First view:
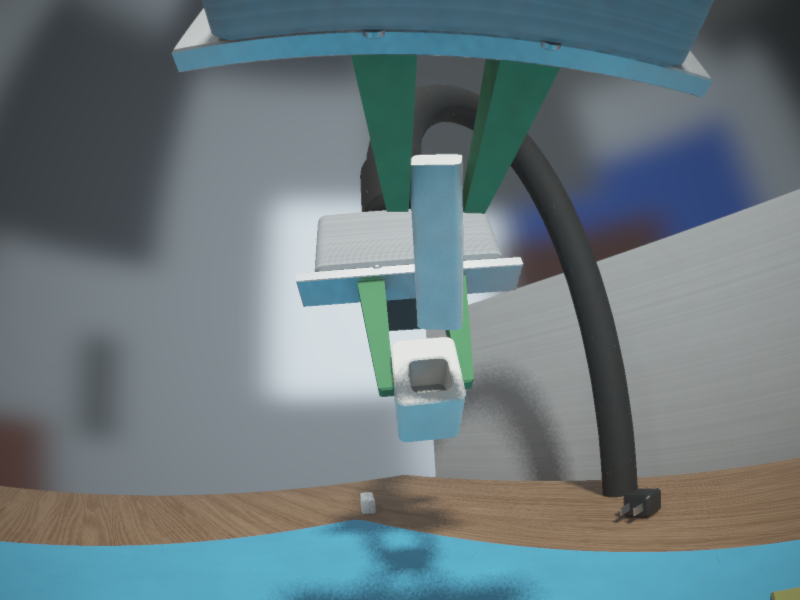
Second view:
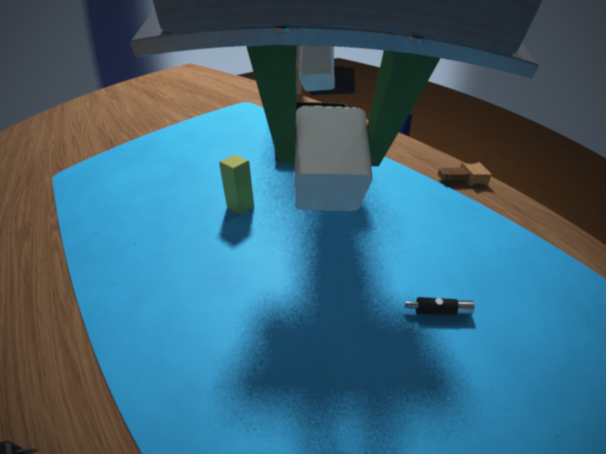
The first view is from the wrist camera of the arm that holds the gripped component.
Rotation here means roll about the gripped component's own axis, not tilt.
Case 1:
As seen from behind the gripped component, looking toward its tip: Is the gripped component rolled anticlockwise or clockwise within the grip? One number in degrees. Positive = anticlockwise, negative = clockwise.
-10

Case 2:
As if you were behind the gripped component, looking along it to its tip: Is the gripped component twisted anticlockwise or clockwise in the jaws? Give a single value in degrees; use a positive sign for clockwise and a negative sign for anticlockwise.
10

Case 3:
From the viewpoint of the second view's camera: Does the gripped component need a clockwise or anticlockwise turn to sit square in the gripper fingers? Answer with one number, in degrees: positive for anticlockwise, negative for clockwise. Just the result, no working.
-10
